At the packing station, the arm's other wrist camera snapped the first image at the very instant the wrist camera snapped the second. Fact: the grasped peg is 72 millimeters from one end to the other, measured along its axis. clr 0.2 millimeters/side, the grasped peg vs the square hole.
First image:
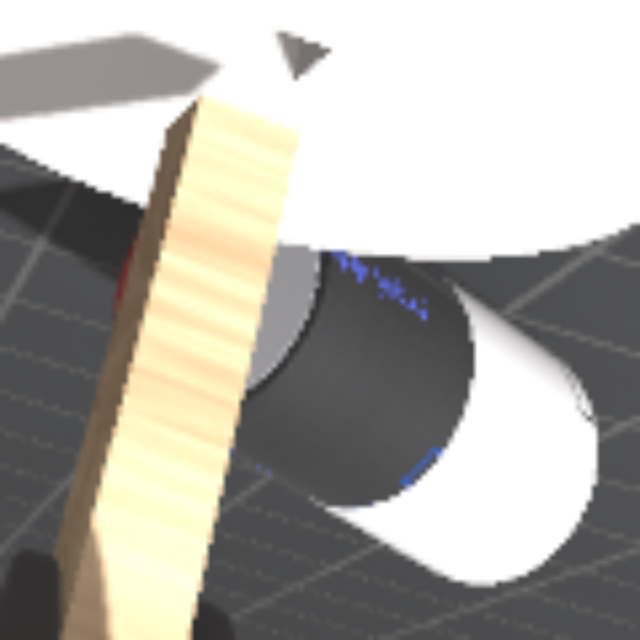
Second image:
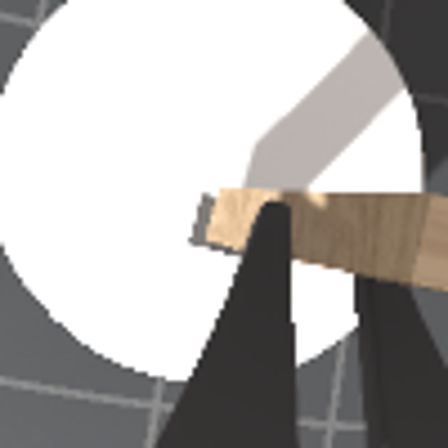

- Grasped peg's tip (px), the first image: (233, 128)
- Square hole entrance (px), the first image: (262, 49)
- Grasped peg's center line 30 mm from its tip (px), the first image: (132, 538)
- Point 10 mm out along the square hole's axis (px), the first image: (237, 171)
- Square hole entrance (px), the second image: (221, 224)
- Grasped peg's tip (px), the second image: (238, 220)
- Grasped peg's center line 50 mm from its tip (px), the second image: (368, 237)
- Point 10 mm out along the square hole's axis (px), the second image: (237, 225)
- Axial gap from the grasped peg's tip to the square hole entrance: 6.5 mm
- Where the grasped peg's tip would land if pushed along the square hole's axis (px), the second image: (228, 220)
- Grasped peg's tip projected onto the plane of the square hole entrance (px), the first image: (249, 49)
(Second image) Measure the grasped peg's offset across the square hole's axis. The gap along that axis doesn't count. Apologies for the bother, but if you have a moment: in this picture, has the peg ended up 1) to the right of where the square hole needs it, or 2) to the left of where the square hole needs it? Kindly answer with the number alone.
1
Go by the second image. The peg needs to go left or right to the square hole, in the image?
Left
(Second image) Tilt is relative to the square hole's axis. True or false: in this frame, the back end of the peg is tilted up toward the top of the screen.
False
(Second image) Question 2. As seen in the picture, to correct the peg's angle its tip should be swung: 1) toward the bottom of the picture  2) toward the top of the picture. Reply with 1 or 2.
1
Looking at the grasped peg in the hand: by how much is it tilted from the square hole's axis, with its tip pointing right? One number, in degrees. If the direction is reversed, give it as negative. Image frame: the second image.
-2
